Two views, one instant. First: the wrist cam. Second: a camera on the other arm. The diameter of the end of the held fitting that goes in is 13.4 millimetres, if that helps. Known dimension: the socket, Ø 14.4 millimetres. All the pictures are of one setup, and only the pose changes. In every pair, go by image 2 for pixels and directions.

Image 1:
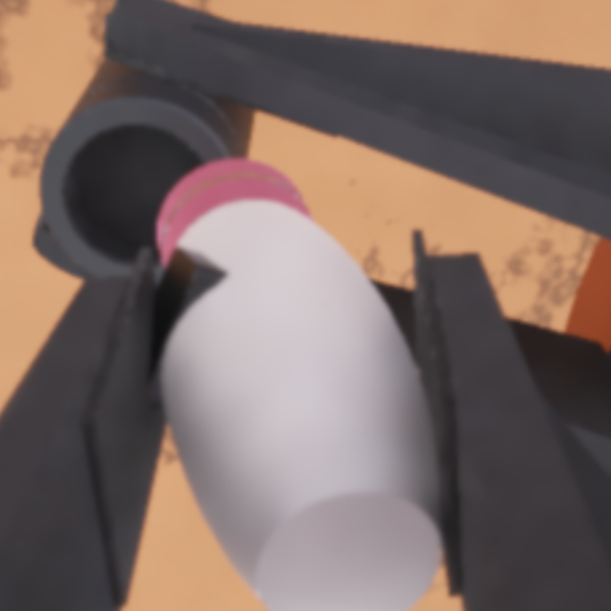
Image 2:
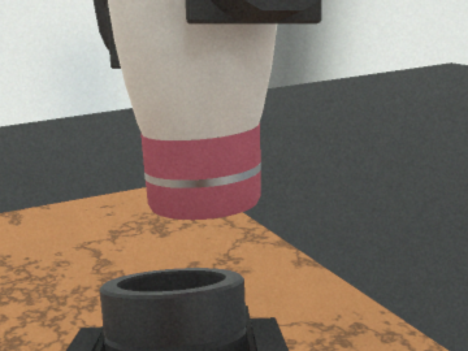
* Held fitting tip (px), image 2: (203, 202)

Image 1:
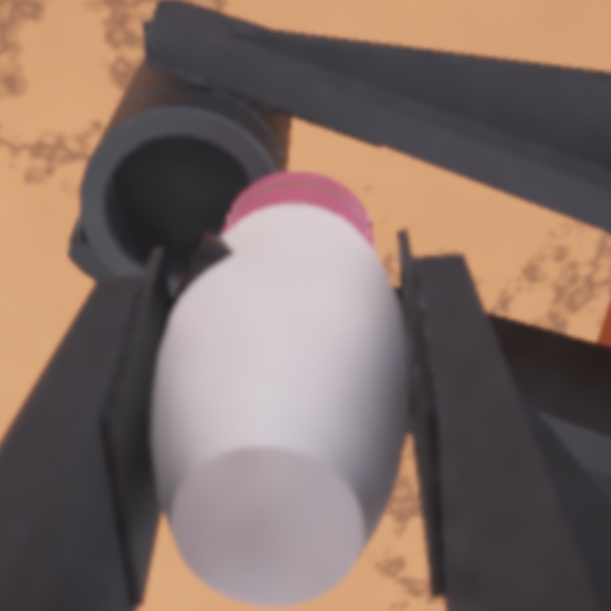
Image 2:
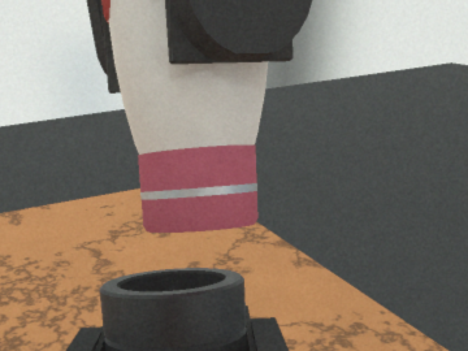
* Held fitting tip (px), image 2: (200, 227)
